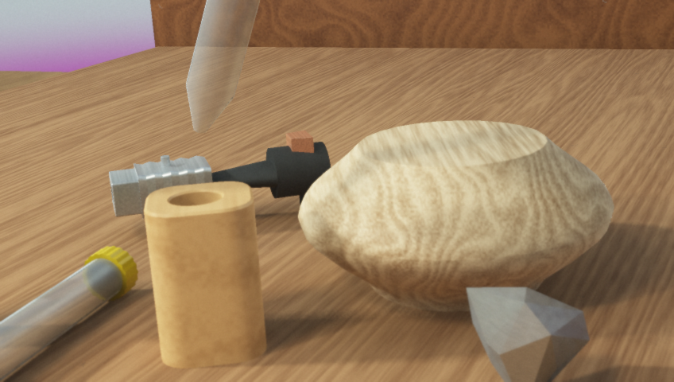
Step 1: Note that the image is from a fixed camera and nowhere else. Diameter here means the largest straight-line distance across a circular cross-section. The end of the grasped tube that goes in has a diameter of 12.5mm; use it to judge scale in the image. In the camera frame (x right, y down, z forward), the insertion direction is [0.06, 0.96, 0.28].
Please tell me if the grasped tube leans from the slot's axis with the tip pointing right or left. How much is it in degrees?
left, 19.0°
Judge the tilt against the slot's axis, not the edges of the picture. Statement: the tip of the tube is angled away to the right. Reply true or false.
false
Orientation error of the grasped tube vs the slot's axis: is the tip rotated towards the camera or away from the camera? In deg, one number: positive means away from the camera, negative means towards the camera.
8.0
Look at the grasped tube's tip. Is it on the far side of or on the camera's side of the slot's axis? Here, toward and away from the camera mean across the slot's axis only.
camera's side
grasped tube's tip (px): (199, 130)
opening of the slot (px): (195, 197)
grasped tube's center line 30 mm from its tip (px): (228, 19)
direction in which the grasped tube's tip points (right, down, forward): [-0.28, 0.89, 0.35]
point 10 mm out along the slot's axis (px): (191, 160)
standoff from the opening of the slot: 18 mm
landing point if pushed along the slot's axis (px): (206, 198)
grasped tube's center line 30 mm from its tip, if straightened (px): (187, 13)
